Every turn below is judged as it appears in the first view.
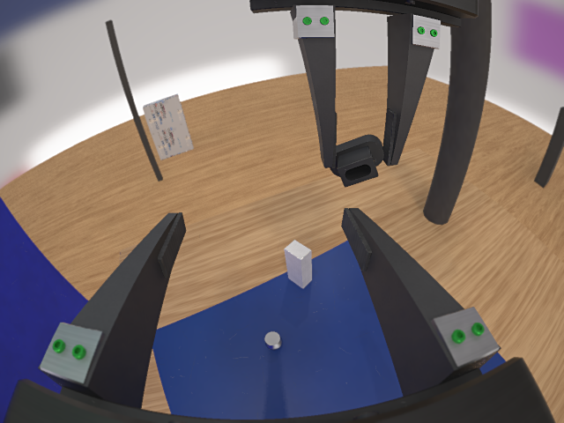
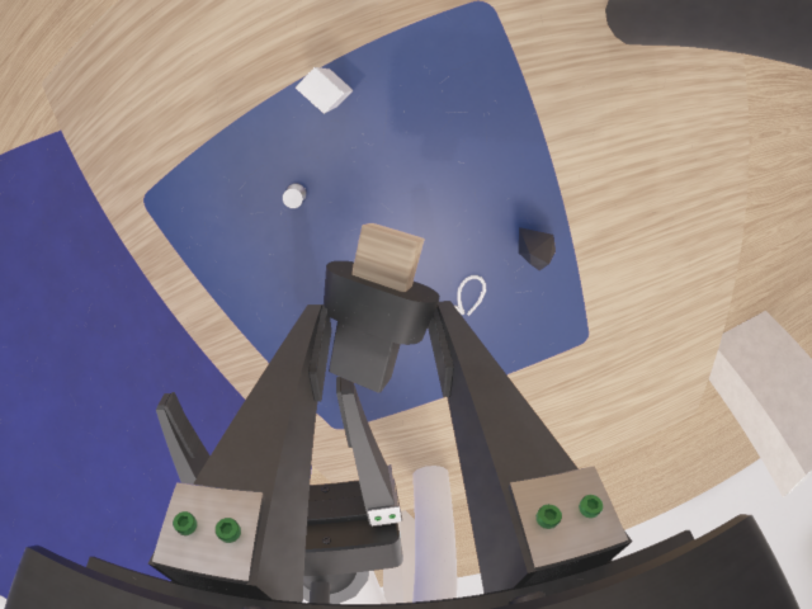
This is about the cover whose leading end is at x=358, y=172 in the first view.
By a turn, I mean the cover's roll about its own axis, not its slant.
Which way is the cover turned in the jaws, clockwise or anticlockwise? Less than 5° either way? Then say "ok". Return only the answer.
Anticlockwise
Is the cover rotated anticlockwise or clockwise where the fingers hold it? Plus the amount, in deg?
Anticlockwise, 22.5°
